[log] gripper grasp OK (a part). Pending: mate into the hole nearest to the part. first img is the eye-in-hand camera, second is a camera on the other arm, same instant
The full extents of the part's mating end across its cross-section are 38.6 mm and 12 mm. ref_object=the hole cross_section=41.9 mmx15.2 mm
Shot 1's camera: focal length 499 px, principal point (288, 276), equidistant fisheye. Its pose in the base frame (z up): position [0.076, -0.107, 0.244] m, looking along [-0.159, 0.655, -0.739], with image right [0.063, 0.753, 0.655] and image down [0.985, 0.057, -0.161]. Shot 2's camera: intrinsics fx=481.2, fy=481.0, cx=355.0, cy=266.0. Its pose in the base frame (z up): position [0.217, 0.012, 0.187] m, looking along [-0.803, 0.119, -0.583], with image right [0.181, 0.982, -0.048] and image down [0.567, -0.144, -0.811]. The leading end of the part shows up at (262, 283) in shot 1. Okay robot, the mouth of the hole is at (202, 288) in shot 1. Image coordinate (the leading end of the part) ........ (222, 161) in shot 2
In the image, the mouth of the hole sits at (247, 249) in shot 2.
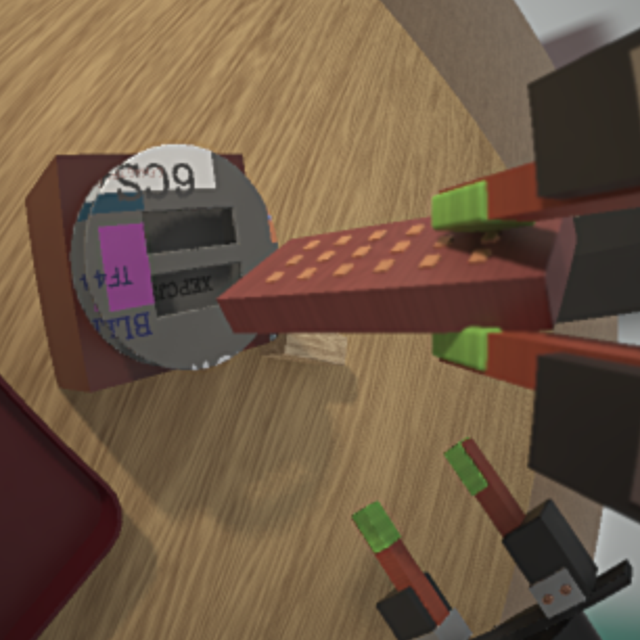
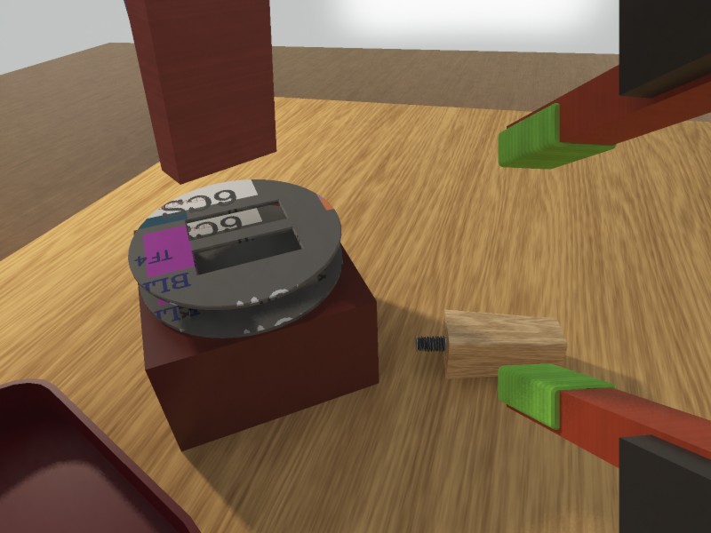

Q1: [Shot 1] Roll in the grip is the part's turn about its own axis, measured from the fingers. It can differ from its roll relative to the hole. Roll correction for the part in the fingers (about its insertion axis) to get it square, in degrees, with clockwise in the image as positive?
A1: 30°

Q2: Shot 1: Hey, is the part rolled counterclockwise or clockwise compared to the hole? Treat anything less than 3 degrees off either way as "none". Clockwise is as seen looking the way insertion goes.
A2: Counterclockwise

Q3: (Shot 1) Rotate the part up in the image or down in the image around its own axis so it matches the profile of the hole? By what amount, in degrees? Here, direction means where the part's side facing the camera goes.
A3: Up, 23 degrees

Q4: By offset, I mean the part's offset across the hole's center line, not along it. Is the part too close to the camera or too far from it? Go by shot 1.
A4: Too close

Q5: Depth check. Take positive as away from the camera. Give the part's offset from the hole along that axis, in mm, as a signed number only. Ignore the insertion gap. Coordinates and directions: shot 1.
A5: -3

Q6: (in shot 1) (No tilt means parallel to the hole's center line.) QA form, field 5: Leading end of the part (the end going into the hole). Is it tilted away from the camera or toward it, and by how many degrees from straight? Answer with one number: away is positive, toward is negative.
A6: -4°

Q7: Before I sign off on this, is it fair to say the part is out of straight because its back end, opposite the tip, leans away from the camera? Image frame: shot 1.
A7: Yes
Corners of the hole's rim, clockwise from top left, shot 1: (151, 276), (241, 262), (247, 298), (158, 317)
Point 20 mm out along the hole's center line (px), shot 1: (232, 285)
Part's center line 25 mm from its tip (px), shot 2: (213, 89)
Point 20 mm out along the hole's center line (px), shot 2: (239, 208)
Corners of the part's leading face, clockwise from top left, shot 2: (162, 171), (257, 140), (276, 152), (180, 185)
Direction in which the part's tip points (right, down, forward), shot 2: [-0.06, 0.77, 0.63]
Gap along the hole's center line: 41 mm
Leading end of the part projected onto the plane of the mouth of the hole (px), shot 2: (241, 250)
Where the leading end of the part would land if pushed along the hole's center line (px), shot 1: (196, 289)

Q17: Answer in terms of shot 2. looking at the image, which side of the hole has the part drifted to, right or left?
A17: left

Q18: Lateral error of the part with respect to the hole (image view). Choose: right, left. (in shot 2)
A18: Left
